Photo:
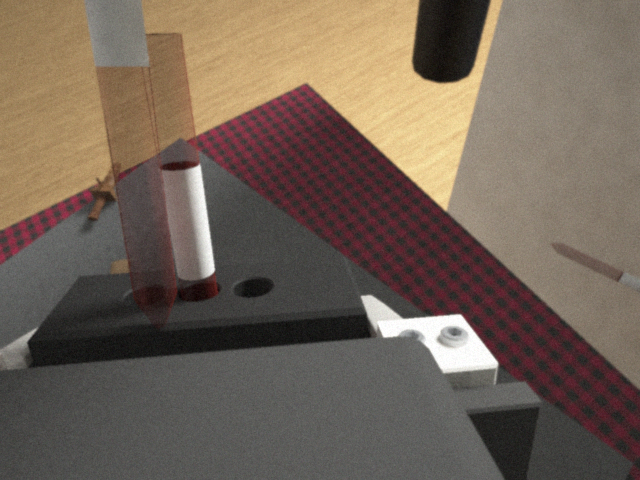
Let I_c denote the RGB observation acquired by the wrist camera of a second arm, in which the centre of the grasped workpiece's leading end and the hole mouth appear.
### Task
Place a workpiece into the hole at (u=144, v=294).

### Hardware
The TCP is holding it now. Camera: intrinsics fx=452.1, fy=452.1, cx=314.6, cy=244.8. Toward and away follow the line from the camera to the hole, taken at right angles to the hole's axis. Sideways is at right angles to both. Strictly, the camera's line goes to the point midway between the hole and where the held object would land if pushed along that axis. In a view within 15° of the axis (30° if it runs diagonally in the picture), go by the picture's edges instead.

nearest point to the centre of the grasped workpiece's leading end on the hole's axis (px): (144, 294)
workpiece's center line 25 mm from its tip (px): (143, 209)
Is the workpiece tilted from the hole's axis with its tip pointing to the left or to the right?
left
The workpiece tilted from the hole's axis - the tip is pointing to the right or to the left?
left
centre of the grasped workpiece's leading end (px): (160, 325)
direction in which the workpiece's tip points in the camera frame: [-0.01, 0.92, 0.38]
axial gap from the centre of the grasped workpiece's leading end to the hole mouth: 0.2 mm
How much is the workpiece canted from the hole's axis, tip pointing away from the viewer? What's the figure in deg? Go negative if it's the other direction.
-1
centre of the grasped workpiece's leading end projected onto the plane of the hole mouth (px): (160, 326)
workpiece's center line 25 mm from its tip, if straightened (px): (136, 211)
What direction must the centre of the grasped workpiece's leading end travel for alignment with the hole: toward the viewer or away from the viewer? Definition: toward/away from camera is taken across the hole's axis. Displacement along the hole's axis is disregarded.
away
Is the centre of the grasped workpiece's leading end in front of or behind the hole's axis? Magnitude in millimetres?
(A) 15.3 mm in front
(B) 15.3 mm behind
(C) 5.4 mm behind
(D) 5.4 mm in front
A
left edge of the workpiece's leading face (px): (154, 326)
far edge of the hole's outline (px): (143, 286)
